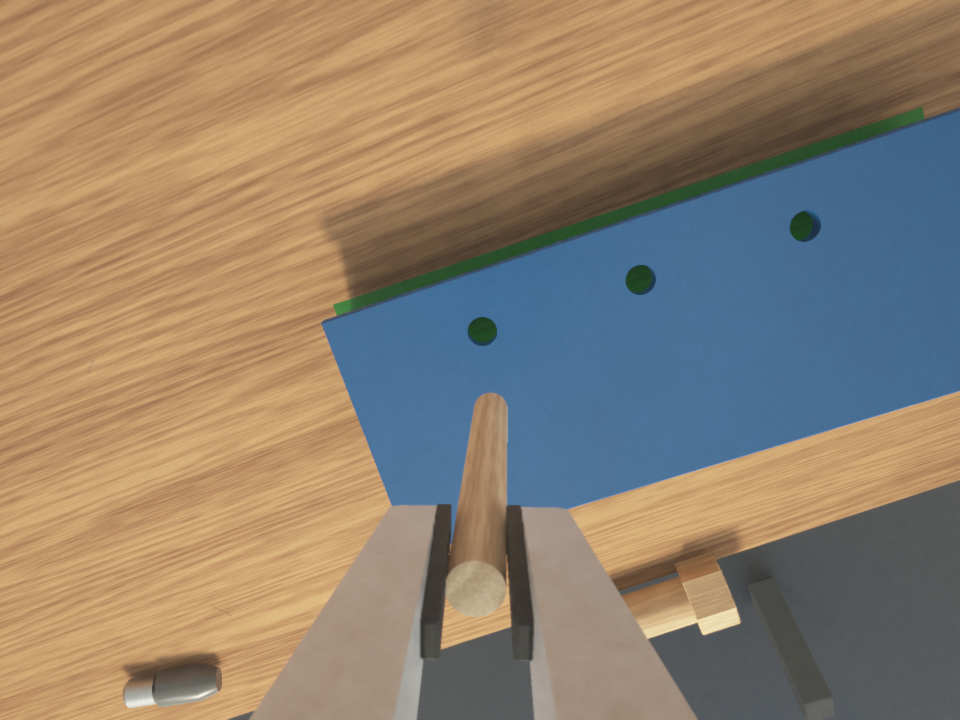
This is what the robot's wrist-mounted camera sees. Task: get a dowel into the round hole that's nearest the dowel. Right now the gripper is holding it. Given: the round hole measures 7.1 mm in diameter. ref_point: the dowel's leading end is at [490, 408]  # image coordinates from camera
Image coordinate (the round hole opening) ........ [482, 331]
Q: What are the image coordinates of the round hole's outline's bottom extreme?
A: [482, 346]
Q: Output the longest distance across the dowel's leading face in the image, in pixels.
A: 33
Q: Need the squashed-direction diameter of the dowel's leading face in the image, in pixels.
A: 32
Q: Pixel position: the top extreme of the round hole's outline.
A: [482, 316]
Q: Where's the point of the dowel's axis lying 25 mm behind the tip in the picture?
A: [487, 450]
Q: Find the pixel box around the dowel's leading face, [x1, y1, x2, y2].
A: [474, 392, 507, 424]
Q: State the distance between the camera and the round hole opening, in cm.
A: 17.4 cm
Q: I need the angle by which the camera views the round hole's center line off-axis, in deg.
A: 11
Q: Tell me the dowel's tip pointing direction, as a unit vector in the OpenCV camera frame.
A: [0.04, -0.22, 0.98]
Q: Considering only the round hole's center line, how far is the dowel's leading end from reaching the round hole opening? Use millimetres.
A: Hard to tell from nearly end-on: probably 16 to 35 mm. A look from the side would settle it.
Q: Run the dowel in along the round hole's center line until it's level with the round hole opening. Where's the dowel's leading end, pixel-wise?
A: [491, 373]
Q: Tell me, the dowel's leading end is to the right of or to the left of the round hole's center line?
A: Right
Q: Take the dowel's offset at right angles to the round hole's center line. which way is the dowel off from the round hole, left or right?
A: right
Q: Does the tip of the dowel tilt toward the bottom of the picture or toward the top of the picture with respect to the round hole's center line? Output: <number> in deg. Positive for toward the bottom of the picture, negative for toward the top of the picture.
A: 0
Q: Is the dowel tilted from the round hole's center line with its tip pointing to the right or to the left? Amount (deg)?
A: 1° right
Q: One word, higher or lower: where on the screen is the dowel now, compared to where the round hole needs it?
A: lower
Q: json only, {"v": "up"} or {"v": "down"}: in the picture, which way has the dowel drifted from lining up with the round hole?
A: {"v": "down"}
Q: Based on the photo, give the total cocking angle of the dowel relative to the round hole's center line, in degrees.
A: 1
